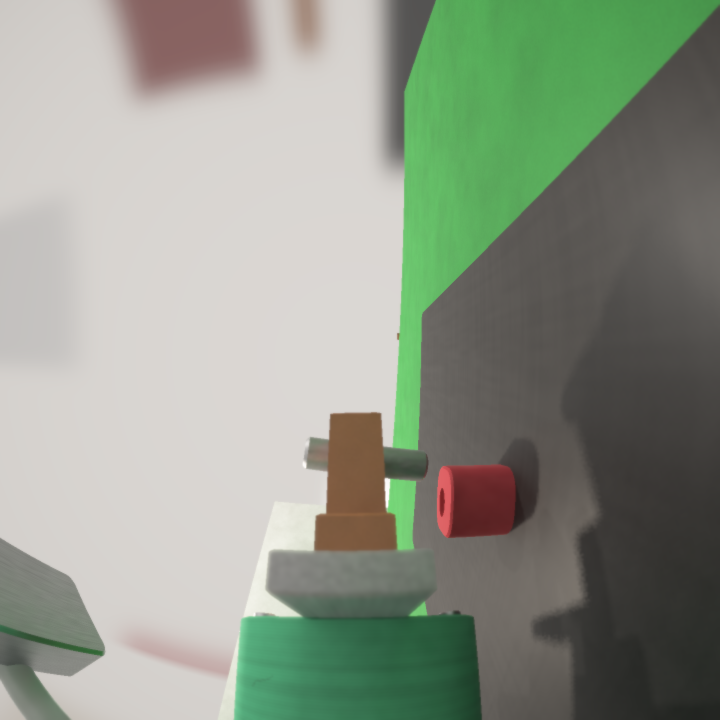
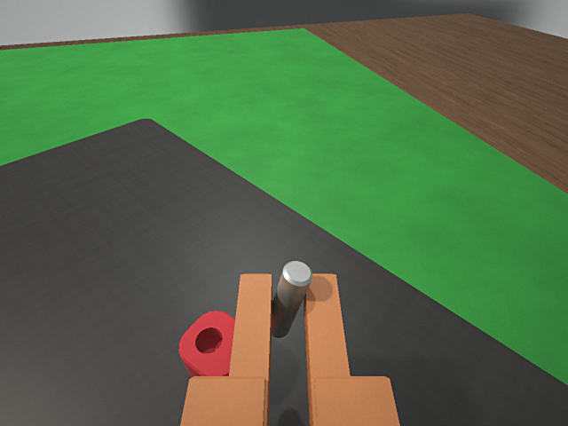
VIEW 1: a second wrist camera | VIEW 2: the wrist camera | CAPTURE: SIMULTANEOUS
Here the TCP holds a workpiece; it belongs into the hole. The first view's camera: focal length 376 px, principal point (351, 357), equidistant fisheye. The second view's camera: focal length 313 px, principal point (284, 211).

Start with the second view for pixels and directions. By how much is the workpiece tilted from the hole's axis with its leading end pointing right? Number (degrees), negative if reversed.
-11
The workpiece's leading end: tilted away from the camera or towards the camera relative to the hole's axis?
Away
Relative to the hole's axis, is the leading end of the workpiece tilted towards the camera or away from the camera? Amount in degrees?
Away, 4°
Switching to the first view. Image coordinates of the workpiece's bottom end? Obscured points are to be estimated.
(424, 466)
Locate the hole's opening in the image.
(441, 502)
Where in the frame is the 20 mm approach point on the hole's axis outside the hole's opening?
(392, 502)
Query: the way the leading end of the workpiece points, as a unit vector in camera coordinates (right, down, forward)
[0.98, 0.15, 0.09]
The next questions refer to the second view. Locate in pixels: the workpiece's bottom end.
(277, 327)
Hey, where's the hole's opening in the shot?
(208, 340)
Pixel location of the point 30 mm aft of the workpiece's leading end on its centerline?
(292, 287)
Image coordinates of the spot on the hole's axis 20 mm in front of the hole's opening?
(201, 316)
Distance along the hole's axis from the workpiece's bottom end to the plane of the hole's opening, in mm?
11.3 mm
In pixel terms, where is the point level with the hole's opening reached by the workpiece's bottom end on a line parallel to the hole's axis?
(277, 339)
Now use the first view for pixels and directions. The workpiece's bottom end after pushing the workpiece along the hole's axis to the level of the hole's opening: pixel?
(457, 466)
